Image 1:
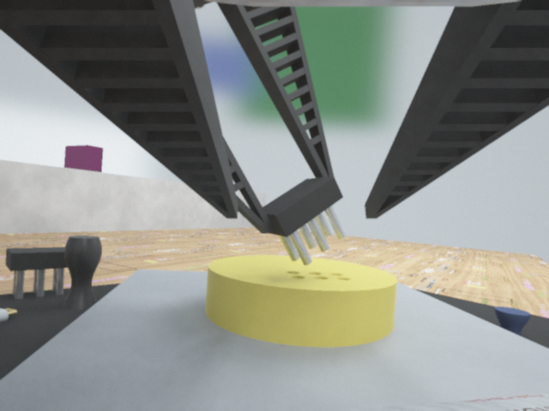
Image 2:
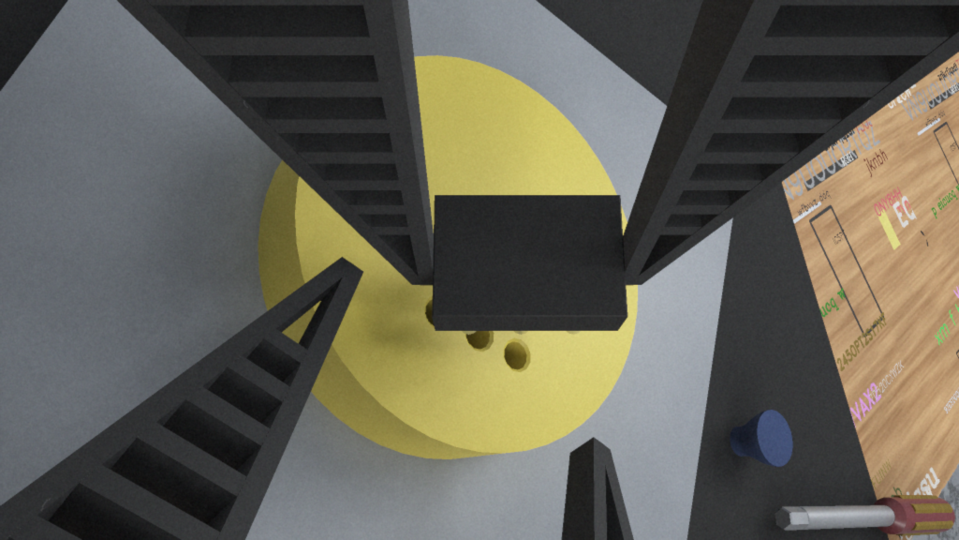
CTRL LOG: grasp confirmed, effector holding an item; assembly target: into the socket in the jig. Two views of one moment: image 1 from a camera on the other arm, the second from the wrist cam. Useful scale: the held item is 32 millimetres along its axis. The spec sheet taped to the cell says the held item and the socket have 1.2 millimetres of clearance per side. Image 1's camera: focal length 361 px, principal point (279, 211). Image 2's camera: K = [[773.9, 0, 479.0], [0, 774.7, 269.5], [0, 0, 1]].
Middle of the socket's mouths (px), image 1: (317, 275)
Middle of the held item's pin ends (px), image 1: (318, 247)
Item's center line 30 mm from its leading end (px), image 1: (294, 198)
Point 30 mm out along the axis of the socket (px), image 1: (321, 218)
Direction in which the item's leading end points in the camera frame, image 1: [0.44, 0.86, 0.27]
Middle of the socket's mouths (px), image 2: (485, 312)
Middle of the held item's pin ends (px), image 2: (520, 299)
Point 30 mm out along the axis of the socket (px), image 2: (564, 283)
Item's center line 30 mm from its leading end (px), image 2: (528, 256)
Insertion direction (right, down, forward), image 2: [-0.56, 0.25, 0.79]
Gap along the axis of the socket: 14.4 mm
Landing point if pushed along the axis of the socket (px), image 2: (485, 312)
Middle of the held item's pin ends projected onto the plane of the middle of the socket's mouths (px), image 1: (316, 275)
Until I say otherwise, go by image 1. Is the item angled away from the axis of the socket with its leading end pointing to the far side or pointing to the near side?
Far side
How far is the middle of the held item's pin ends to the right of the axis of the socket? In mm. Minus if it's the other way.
-0.2
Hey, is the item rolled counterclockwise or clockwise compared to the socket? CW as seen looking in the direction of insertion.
Counterclockwise
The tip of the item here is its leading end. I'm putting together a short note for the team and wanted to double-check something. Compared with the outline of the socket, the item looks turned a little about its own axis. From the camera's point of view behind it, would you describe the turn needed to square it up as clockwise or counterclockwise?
Clockwise
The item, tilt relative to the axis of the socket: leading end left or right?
Right
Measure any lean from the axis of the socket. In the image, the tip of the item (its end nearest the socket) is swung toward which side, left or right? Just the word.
right
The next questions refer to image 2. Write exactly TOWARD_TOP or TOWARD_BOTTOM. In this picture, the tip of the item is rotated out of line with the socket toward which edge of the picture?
TOWARD_BOTTOM
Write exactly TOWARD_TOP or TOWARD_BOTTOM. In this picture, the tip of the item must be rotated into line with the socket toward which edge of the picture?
TOWARD_TOP
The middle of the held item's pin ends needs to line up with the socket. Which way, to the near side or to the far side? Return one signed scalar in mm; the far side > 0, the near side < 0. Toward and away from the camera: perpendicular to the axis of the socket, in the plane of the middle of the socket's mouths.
0.0
